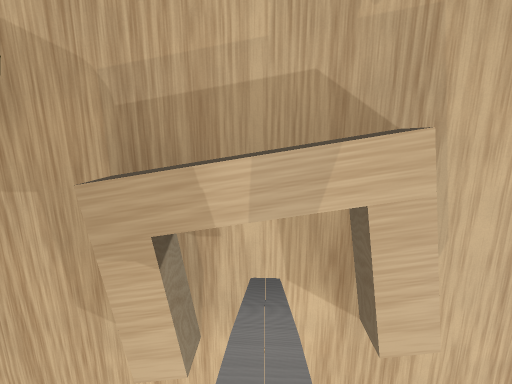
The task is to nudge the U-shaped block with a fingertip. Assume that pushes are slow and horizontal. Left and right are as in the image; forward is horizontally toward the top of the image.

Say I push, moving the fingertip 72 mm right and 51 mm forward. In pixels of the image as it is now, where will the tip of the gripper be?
(429, 180)

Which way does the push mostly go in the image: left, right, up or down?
right

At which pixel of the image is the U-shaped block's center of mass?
(261, 236)

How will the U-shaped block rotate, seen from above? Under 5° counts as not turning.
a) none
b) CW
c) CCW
c
